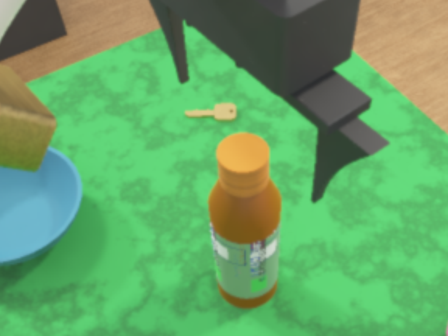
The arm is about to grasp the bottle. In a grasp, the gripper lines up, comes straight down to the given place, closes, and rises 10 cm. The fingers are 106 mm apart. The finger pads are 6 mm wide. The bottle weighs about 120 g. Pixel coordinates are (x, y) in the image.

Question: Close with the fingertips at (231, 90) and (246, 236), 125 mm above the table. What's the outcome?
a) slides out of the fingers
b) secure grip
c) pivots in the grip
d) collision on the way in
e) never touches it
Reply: b
